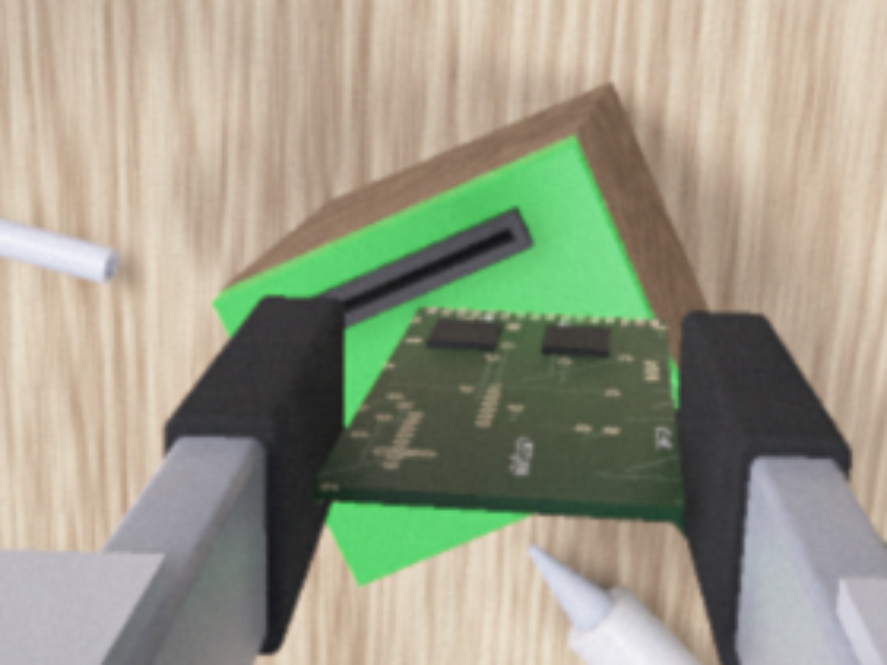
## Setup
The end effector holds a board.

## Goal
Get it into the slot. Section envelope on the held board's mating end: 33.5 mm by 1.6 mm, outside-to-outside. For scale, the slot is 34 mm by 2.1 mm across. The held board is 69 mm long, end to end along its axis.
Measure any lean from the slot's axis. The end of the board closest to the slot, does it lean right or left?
It leans right.
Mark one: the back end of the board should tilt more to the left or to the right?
right
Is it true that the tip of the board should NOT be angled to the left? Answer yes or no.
no
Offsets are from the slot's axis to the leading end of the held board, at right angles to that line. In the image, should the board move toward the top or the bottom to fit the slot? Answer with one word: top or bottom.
bottom
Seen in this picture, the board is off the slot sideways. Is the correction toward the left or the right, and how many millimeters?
Toward the left, 20 mm
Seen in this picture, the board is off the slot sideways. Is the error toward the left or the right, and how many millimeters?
Toward the right, 20 mm
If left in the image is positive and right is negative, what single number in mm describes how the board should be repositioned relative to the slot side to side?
+20 mm
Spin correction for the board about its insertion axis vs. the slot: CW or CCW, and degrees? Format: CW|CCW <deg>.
CCW 26
